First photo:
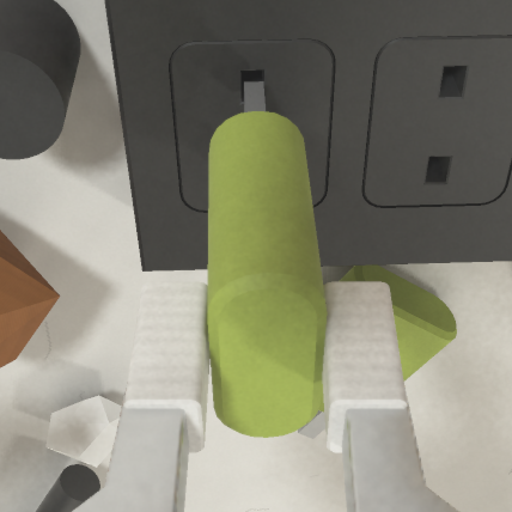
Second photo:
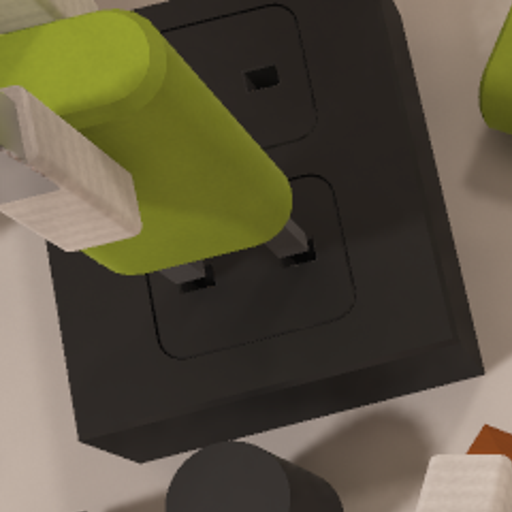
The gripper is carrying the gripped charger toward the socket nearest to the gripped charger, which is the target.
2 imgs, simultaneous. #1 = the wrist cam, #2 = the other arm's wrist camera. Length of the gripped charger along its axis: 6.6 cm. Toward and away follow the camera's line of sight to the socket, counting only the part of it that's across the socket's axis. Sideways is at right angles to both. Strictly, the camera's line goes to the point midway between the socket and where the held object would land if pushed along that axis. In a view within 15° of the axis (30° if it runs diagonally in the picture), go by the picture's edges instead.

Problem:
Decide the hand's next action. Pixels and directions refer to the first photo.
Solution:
It's lined up and straight, so push it straight in.
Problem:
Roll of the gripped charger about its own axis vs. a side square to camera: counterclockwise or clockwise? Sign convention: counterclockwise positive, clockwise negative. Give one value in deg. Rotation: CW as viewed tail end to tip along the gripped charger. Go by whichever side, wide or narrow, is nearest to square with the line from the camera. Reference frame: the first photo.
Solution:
-2
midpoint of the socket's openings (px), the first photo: (253, 132)
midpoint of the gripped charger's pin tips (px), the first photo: (254, 140)
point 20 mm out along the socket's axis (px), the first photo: (256, 186)
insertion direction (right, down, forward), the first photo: [-0.04, -0.71, 0.71]
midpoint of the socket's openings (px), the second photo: (246, 265)
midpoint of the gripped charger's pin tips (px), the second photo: (242, 259)
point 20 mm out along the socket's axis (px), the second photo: (198, 224)
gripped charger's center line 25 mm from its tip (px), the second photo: (179, 205)
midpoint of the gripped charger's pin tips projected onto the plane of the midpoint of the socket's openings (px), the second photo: (247, 264)
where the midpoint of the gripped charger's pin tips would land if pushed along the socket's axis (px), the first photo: (253, 133)
